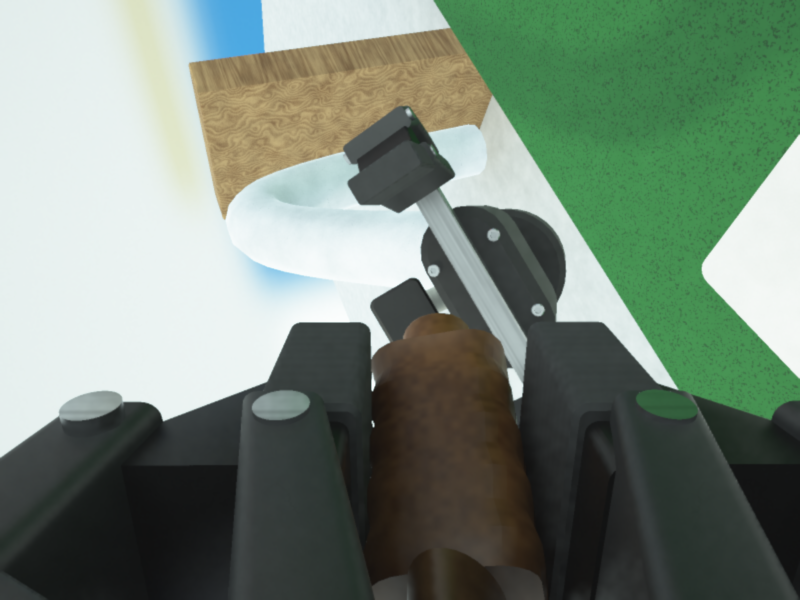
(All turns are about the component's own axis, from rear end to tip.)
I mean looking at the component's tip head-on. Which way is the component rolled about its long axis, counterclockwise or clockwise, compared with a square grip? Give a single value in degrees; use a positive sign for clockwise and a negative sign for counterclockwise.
13
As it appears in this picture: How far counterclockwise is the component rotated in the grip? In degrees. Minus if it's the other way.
13
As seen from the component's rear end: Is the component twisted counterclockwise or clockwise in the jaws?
counterclockwise
